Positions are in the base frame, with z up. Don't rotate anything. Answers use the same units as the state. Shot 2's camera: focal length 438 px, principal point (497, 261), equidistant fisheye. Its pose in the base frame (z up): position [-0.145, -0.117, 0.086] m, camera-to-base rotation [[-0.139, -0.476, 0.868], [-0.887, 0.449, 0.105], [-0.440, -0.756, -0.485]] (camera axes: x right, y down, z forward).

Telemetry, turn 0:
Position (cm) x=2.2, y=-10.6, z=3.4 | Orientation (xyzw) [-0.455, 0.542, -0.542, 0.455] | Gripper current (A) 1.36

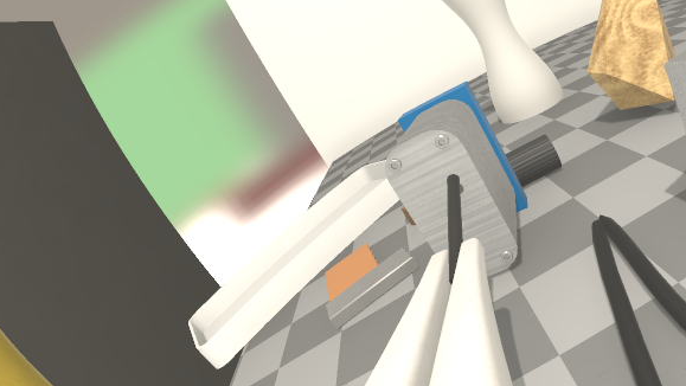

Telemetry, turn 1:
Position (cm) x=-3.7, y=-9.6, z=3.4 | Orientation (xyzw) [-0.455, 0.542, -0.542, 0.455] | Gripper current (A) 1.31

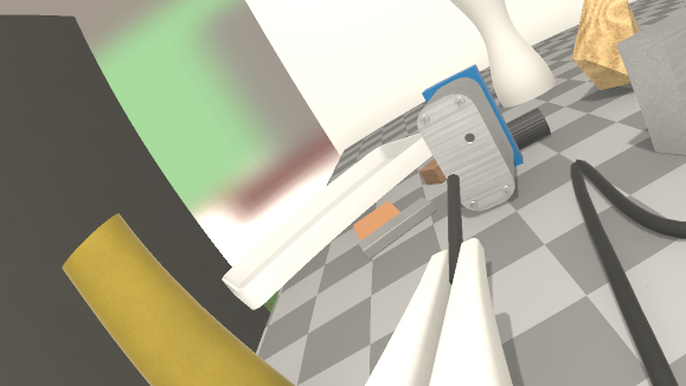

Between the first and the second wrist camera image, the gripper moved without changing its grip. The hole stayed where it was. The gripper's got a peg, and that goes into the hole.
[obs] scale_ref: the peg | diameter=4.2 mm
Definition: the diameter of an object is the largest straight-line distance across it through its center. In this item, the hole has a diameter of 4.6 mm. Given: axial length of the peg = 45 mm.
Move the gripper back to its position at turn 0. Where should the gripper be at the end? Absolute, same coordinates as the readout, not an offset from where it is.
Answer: x=2.2, y=-10.6, z=3.4
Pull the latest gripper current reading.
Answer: 1.31 A
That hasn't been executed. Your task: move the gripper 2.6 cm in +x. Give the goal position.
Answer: x=-1.1, y=-9.6, z=3.4
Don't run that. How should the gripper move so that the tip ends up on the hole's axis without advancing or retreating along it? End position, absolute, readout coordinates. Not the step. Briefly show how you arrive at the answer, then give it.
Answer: Now at x=-3.7, y=-9.6, z=3.4
Move by x=0.0, y=0.2, z=-0.5
x: -3.7 + 0.0 = -3.7
y: -9.6 + 0.2 = -9.4
z: 3.4 - 0.5 = 2.9
Final answer: x=-3.7, y=-9.4, z=2.9
